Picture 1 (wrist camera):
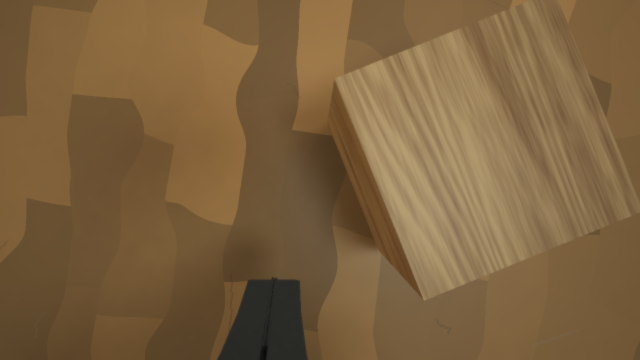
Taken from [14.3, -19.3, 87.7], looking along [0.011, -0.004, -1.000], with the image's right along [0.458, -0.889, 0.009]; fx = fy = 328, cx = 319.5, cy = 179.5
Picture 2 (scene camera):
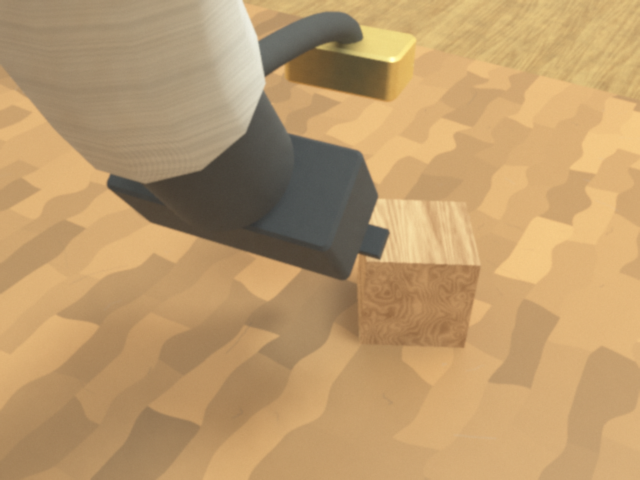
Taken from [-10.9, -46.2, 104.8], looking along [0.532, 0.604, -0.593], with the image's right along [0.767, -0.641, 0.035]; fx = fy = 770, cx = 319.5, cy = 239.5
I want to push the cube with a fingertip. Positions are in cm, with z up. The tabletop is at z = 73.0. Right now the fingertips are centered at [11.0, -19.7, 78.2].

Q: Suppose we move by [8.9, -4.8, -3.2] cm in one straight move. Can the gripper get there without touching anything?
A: No

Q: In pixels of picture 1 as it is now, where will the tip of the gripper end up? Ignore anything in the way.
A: [500, 113]

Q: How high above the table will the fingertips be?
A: 2.0 cm

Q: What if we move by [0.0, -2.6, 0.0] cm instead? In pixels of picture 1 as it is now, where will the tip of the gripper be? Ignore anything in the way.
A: [356, 330]
